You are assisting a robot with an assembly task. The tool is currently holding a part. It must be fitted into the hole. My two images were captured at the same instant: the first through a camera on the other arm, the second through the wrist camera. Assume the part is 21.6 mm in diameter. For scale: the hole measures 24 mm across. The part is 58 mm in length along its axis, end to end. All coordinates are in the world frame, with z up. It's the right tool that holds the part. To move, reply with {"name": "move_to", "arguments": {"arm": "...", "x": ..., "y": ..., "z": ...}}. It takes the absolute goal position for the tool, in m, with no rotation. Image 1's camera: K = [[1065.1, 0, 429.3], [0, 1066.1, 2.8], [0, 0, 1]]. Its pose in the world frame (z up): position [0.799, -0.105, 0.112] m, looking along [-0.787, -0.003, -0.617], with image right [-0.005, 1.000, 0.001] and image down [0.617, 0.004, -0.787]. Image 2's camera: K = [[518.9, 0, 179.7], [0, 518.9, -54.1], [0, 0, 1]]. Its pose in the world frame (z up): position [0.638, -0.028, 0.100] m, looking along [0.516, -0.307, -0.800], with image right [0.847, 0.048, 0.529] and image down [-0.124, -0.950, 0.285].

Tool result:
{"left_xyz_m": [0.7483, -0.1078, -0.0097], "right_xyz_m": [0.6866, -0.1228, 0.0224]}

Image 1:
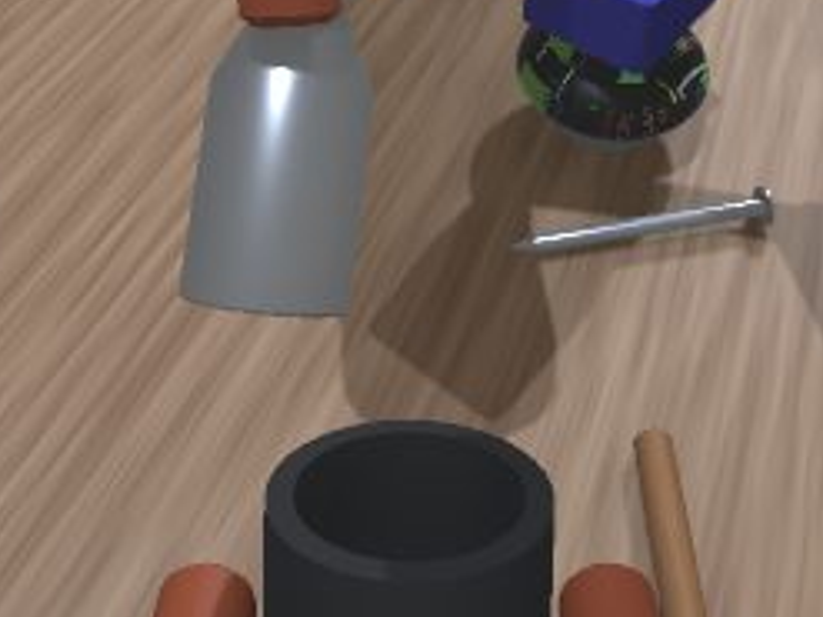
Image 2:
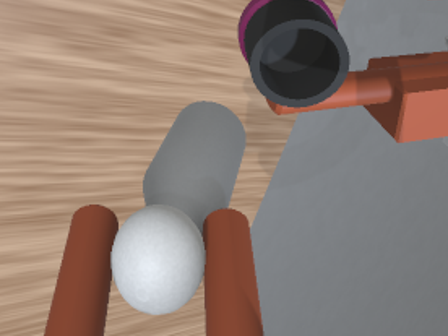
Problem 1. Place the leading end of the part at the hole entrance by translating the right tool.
{"name": "move_to", "arguments": {"arm": "right", "x": 0.7137, "y": -0.1037, "z": 0.0285}}
